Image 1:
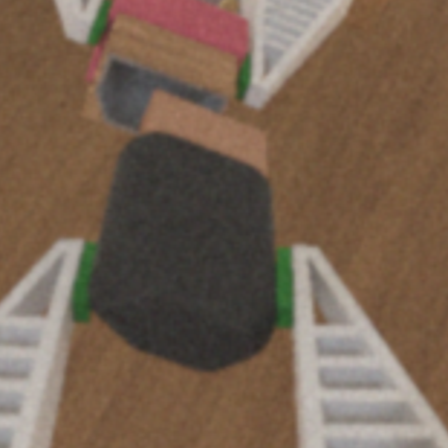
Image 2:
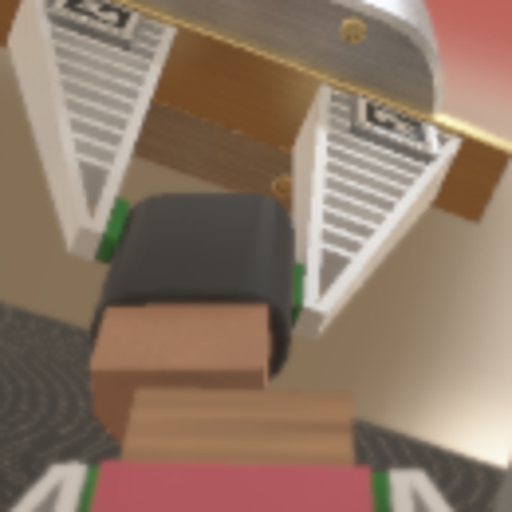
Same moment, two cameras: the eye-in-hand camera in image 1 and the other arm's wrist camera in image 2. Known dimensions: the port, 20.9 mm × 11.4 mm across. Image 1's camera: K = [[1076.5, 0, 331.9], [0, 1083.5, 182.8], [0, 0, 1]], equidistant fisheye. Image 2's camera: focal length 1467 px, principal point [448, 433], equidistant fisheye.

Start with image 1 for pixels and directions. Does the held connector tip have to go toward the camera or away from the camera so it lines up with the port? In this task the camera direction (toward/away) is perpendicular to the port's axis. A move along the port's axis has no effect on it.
Toward

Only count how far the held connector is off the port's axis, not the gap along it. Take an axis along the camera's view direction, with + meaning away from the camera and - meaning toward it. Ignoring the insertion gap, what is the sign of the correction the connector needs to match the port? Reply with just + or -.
-
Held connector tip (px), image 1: [199, 136]
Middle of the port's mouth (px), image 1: [157, 106]
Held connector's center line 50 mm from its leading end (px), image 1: [181, 312]
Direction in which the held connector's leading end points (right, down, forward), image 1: [-0.06, -0.49, 0.87]
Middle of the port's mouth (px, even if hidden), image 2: [244, 443]
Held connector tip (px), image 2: [178, 408]
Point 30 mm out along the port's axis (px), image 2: [255, 322]
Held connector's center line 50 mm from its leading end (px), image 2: [208, 235]
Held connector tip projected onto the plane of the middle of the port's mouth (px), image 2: [173, 437]
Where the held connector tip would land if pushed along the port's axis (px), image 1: [200, 119]
